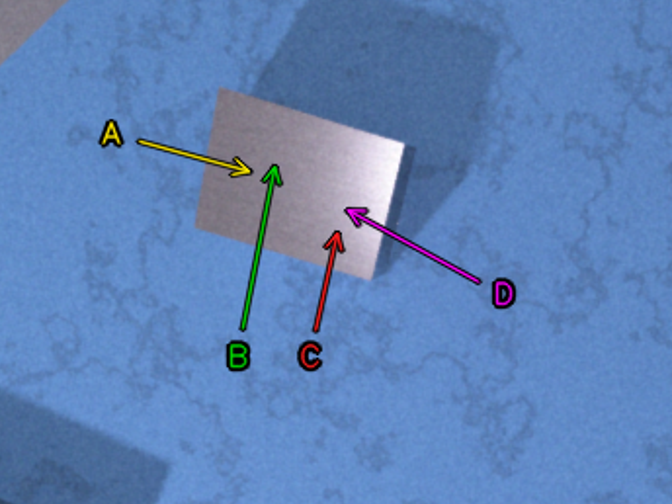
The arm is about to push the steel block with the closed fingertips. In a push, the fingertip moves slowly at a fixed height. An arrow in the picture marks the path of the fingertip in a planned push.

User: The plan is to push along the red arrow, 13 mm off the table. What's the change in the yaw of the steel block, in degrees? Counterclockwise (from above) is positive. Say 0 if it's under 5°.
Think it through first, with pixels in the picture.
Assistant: The push goes from (315, 330) to (337, 233).
In the picture, it goes mostly up.
The center of mass is at (308, 186).
The push's line passes right of the center of mass.
Pushing up, right of the center of mass, turns it counterclockwise.
Answer: 20
